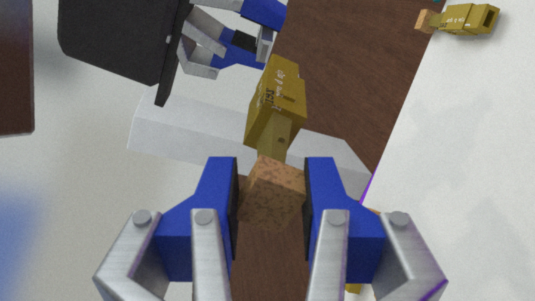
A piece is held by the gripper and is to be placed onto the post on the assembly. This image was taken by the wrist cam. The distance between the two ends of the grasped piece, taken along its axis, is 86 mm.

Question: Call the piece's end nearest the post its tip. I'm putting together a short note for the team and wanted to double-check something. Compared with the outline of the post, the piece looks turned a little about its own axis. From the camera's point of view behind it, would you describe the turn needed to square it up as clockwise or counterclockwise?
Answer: Counterclockwise

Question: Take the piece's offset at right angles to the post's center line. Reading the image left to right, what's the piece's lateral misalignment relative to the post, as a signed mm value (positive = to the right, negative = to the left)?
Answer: +6.9 mm

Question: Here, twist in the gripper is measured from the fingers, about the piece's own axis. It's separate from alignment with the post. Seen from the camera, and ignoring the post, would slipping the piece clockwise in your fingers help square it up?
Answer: No

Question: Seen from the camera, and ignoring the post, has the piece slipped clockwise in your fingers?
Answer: Yes

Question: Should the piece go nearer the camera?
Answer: Yes

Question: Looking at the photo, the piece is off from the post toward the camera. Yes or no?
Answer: No

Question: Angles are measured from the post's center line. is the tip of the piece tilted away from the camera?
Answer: yes

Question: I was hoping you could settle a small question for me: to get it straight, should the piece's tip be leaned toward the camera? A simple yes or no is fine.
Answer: Yes

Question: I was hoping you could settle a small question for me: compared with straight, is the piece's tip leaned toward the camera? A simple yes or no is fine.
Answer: No
